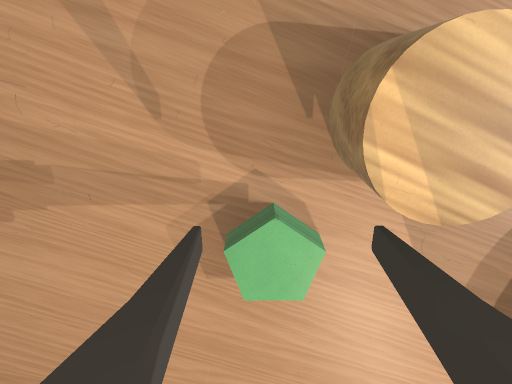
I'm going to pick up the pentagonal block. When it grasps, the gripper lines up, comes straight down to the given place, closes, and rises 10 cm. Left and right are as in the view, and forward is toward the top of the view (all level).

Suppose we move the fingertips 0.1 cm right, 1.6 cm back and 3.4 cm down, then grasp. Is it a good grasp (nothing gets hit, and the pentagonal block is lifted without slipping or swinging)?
Yes.

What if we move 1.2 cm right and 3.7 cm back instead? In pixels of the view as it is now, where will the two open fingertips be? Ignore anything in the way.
[238, 317] and [391, 317]
